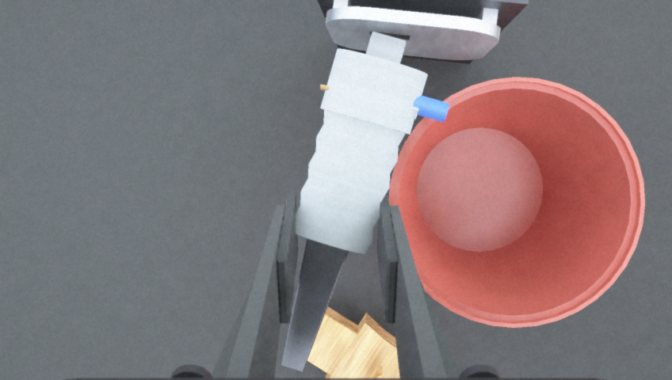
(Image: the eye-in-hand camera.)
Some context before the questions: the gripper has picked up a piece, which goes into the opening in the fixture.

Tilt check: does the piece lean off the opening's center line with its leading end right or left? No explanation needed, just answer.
Right
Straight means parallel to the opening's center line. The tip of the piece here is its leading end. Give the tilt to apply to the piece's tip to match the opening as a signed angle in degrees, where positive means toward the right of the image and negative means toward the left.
-10°
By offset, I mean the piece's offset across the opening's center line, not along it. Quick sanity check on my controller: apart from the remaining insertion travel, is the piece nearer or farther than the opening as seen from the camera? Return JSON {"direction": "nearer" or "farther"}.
{"direction": "nearer"}
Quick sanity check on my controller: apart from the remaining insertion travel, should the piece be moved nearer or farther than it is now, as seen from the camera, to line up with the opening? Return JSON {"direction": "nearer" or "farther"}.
{"direction": "farther"}
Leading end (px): (389, 37)
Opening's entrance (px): (389, 35)
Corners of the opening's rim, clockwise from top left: (370, 31), (409, 35), (408, 40), (370, 36)
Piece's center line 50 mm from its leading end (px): (327, 248)
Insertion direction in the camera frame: [0.11, -0.99, -0.08]
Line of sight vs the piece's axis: 79°
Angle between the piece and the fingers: 69°
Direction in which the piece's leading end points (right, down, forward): [0.28, -0.96, -0.08]
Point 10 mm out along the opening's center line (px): (384, 79)
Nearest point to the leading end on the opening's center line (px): (389, 41)
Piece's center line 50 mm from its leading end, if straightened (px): (363, 256)
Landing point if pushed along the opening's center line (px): (390, 32)
